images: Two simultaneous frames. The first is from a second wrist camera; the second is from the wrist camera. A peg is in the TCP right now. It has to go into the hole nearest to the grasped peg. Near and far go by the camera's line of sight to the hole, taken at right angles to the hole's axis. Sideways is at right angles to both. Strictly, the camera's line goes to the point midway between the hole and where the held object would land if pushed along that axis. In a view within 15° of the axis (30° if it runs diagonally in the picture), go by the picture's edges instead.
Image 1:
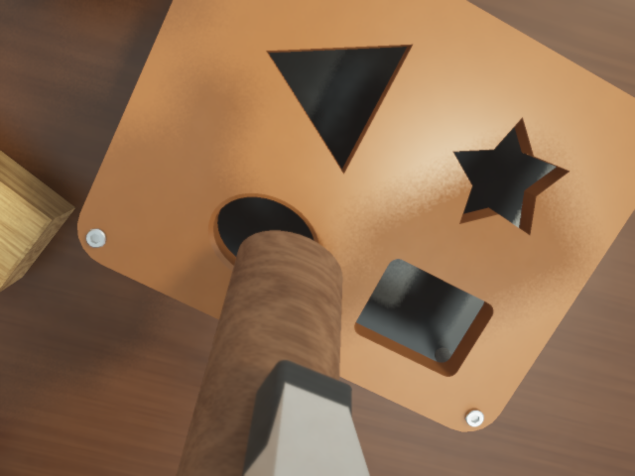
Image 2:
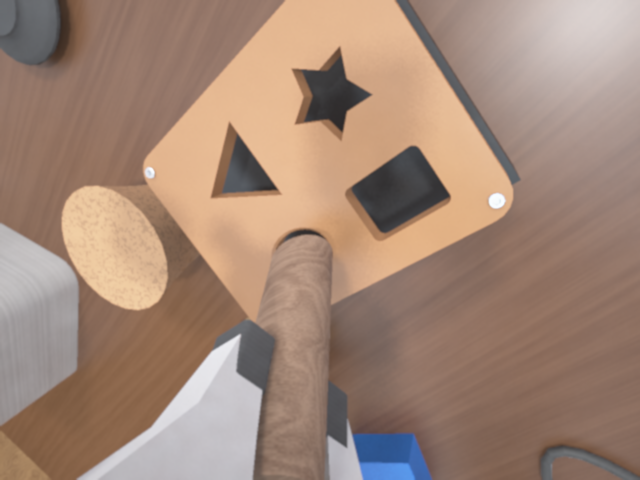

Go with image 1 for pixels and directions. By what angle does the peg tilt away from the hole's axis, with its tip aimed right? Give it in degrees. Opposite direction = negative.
0

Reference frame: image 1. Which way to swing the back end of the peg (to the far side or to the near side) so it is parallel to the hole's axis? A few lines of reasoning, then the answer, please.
Tip at (290, 267)
20 mm back along its center line: (280, 334)
If it were straight, that would be at (287, 300)
The difference has a component of 37.3 px to the far side
At about 5.2 px/mm, that's 37.3 / 5.2 = 7.2 mm
Its back end leans asin(7.2 / 20) = 21° that way, so its tip points to the near side
So: near side

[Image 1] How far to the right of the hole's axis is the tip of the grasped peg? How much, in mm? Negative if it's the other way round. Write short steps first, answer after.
Tip at (290, 267), hole at (264, 240)
Gap along the axis ≈ 11.3 mm
Pushed straight in, it lands at (291, 253)
Its miss has a component of 29.4 px right
Scale that way ≈ 4.4 px/mm
Offset = 29.4 / 4.4 = 6.7 mm
So: 6.7

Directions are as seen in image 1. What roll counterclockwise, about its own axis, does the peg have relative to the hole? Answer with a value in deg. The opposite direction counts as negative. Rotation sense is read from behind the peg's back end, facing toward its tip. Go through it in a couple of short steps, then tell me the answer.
Across its tip, its midline runs from (240, 245) to (338, 288)
Matched to the hole, that would run from (240, 246) to (338, 288)
So it's rolled about 0°
So: 0

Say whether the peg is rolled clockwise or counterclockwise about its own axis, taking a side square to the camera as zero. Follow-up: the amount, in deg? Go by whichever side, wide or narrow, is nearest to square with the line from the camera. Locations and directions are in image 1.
clockwise, 19°

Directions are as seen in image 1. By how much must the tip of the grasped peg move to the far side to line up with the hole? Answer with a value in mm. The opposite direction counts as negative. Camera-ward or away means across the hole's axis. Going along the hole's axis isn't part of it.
-1.8

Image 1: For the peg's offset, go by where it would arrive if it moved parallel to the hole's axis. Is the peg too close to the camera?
No.
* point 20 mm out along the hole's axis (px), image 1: (257, 266)
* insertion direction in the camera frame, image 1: [-0.02, -0.24, 0.97]
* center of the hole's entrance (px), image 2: (300, 255)
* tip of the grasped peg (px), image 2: (301, 259)
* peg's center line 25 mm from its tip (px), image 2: (293, 314)
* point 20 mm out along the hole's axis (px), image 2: (276, 280)
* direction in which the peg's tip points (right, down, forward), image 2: [0.05, -0.57, 0.82]
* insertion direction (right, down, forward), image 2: [0.35, -0.36, 0.86]
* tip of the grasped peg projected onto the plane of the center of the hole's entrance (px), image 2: (313, 246)

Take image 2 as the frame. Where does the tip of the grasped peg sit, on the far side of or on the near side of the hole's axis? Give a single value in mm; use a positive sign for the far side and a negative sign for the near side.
-6.8
